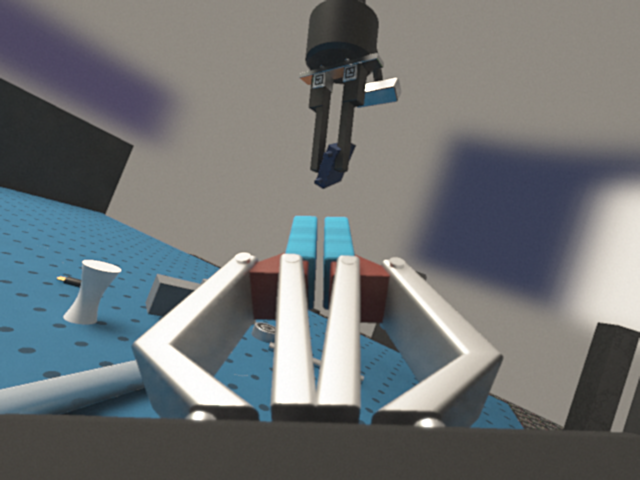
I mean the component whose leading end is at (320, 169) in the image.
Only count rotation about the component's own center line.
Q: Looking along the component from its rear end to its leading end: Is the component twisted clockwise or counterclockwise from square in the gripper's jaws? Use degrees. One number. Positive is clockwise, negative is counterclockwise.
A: -31
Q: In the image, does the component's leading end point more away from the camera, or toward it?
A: Toward
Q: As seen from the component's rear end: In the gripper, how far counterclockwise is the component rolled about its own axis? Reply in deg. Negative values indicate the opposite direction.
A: 31
